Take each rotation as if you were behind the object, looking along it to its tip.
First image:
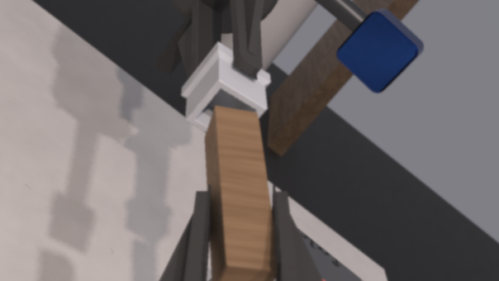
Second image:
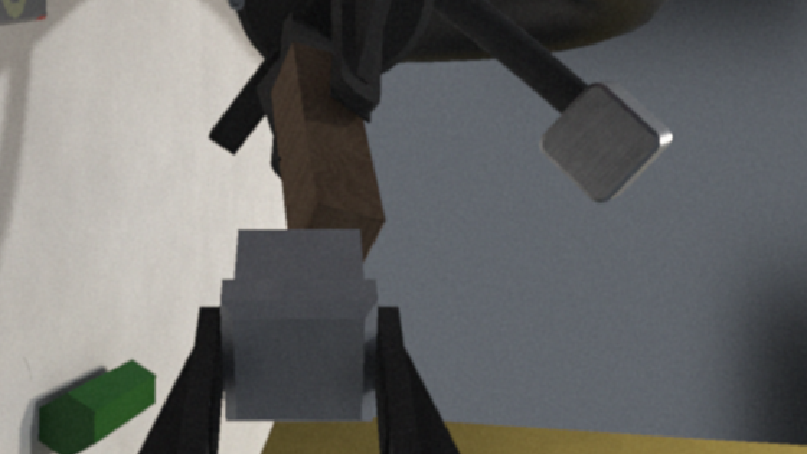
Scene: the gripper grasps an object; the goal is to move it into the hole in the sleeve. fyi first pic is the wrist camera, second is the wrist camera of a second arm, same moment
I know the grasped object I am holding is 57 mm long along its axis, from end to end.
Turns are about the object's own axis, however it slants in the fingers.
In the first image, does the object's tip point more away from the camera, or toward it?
away

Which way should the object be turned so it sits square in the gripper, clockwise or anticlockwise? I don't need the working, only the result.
anticlockwise
